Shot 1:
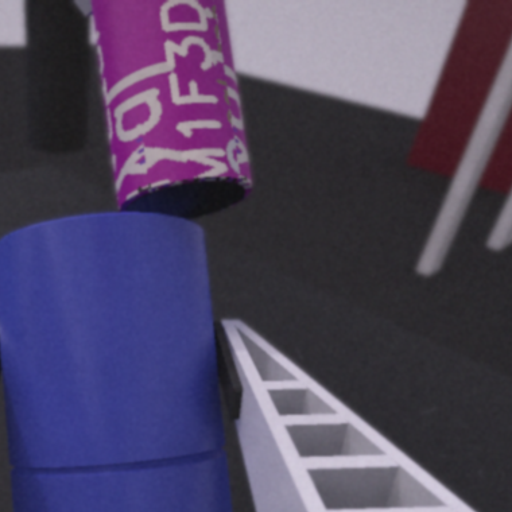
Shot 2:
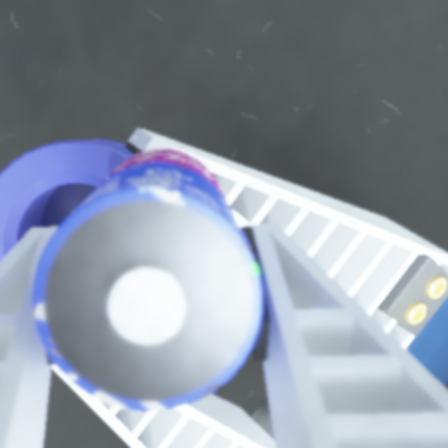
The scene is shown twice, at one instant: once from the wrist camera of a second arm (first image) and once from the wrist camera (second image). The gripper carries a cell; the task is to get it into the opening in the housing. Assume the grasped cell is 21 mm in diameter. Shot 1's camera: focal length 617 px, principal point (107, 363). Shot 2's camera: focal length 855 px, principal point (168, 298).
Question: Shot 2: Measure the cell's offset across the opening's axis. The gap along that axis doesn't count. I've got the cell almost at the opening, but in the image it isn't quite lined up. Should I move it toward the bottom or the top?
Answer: bottom

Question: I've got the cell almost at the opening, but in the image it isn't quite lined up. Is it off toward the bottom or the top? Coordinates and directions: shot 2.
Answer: top

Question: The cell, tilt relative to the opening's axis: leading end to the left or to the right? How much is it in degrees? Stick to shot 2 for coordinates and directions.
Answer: right, 1 deg

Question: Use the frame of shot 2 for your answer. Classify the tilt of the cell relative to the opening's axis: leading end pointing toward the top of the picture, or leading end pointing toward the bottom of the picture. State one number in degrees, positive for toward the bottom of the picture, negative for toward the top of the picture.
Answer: -2

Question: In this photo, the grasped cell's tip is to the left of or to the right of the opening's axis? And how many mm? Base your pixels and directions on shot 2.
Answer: right, 15.3 mm

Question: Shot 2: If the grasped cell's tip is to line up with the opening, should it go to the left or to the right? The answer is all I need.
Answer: left

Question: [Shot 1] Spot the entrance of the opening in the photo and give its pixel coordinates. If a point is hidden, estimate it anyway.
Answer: (98, 244)

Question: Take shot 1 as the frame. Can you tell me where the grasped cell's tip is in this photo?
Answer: (185, 203)

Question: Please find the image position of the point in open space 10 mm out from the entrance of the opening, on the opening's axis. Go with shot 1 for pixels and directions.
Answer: (92, 187)

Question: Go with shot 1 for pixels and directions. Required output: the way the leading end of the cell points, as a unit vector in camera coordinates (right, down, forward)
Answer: [0.13, 0.99, -0.05]

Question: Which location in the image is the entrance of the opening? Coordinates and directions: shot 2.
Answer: (76, 245)

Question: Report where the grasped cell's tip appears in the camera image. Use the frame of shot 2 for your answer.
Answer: (163, 210)

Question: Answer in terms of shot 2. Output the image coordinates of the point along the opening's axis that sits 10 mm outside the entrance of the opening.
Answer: (69, 252)

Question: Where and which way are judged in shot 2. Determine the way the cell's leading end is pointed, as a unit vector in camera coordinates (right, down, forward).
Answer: [0.02, -0.22, 0.98]

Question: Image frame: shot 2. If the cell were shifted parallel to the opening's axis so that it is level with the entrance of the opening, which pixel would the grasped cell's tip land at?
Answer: (163, 208)

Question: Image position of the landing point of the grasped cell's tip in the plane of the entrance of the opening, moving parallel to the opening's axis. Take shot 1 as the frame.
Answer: (187, 223)

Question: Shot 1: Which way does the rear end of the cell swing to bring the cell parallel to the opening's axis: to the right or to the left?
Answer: right

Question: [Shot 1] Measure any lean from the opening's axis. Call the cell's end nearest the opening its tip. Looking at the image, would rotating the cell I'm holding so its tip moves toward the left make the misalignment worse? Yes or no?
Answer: No

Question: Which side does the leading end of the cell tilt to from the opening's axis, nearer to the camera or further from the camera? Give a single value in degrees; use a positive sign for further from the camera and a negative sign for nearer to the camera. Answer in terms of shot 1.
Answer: 0
